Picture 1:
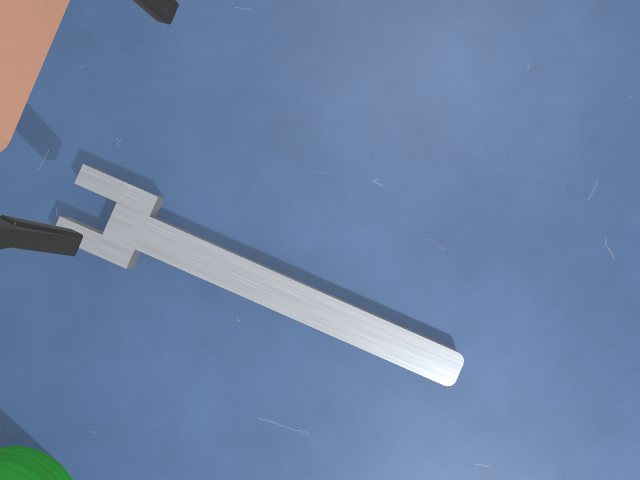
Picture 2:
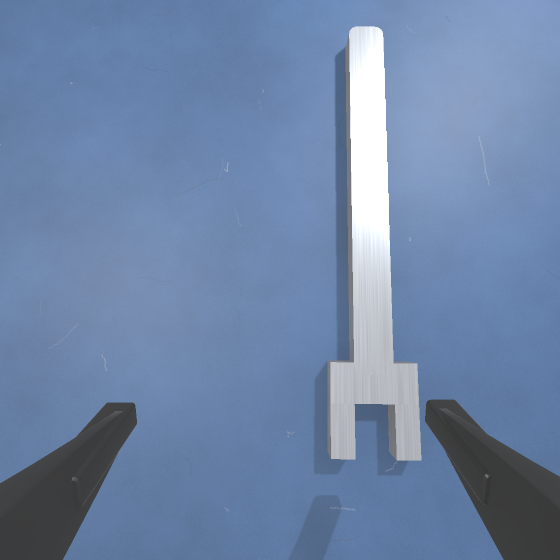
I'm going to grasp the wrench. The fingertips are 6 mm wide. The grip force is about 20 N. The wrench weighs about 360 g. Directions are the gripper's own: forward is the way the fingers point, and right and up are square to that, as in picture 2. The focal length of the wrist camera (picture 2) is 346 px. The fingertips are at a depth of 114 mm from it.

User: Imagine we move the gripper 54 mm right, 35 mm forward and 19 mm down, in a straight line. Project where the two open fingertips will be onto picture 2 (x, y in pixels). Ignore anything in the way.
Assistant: [295, 405] and [510, 403]

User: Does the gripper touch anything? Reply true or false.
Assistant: false

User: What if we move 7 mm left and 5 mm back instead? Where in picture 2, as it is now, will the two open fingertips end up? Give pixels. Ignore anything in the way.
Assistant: [109, 423] and [411, 420]
